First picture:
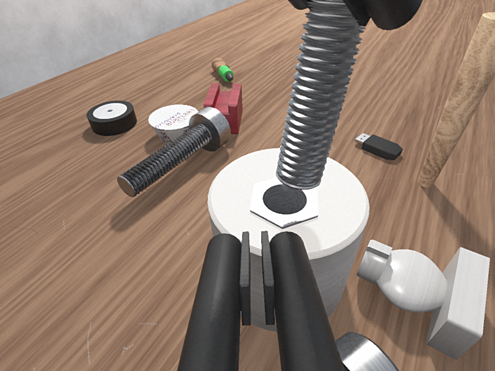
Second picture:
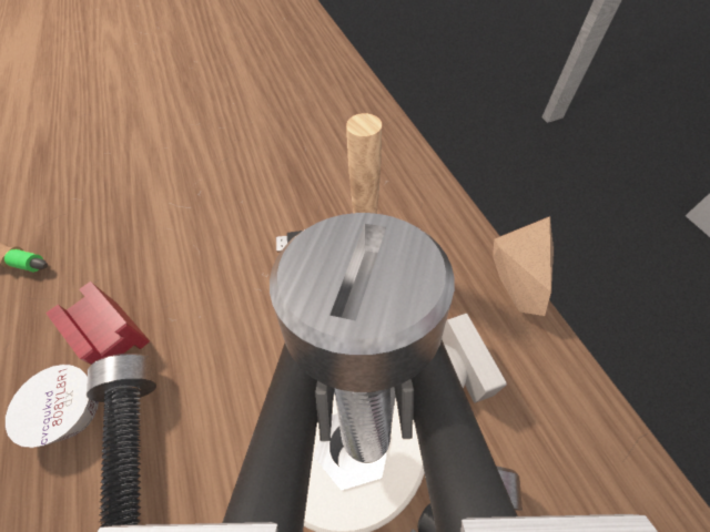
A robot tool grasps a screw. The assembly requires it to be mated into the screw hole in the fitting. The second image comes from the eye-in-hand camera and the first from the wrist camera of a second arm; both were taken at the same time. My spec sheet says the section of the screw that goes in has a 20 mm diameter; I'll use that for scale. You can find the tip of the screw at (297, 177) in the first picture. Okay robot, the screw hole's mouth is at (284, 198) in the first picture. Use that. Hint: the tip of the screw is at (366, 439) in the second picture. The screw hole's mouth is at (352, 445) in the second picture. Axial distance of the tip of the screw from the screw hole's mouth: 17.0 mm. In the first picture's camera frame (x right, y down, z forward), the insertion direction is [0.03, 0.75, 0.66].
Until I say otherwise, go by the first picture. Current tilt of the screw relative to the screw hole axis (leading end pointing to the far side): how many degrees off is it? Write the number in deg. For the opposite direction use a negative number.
-7

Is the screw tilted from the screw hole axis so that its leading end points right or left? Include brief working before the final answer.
Leading end at (297, 177)
50 mm back along its center line: (327, 54)
If it were straight, that would be at (310, 57)
The difference has a component of 17.6 px right
At about 3.12 px/mm, that's 17.6 / 3.12 = 5.6 mm
Its top leans asin(5.6 / 50) = 6° that way, so its leading end points left
Final answer: left

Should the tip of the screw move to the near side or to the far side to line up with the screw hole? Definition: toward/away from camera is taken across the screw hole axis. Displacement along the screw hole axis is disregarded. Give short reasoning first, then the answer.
Leading end at (297, 177), screw hole at (284, 198)
Gap along the axis ≈ 17.0 mm
Pushed straight in, it lands at (294, 205)
Its miss has a component of 6.1 px to the near side
Scale that way ≈ 1.49 px/mm
Offset = 6.1 / 1.49 = 4.1 mm
Final answer: far side

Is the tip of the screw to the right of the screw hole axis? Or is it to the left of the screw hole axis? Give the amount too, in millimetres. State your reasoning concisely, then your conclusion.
Leading end at (297, 177), screw hole at (284, 198)
Gap along the axis ≈ 17.0 mm
Pushed straight in, it lands at (294, 205)
Its miss has a component of 10.8 px right
Scale that way ≈ 2.16 px/mm
Offset = 10.8 / 2.16 = 5.0 mm
Final answer: right, 5.0 mm
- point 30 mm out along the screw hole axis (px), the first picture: (288, 145)
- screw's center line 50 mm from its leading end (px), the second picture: (364, 386)
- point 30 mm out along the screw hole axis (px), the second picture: (349, 435)
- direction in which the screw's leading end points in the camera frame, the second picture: [0.04, 0.66, 0.75]
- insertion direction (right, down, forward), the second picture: [0.04, 0.53, 0.85]
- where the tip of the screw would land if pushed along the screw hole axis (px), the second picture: (366, 444)

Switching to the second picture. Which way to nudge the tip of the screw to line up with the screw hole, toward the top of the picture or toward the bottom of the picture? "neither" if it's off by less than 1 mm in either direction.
neither
